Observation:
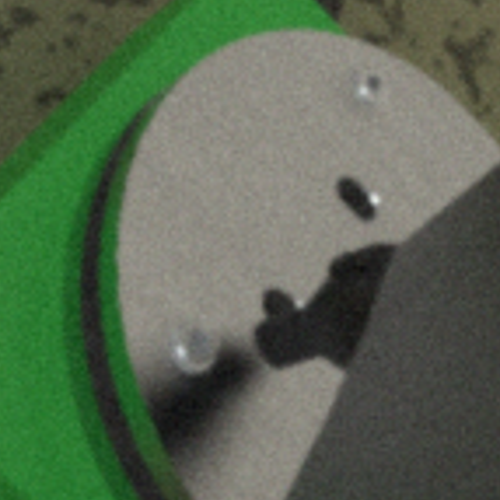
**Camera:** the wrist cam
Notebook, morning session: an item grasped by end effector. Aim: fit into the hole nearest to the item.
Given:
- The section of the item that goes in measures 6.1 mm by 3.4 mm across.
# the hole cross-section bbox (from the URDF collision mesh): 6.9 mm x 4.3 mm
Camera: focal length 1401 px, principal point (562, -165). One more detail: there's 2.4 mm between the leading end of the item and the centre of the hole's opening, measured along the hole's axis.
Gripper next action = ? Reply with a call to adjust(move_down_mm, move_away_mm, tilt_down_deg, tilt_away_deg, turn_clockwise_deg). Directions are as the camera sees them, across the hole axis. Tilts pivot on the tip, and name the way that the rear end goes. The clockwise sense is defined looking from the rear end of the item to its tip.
adjust(-2.2, 6.5, -8, -4, -6)
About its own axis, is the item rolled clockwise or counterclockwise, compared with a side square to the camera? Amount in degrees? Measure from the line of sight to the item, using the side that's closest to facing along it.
Counterclockwise, 26°
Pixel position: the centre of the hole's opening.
(286, 313)
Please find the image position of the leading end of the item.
(269, 345)
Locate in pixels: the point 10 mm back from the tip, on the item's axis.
(334, 323)
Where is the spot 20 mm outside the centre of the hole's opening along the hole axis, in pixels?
(399, 249)
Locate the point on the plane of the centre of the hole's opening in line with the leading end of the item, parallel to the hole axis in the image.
(256, 352)
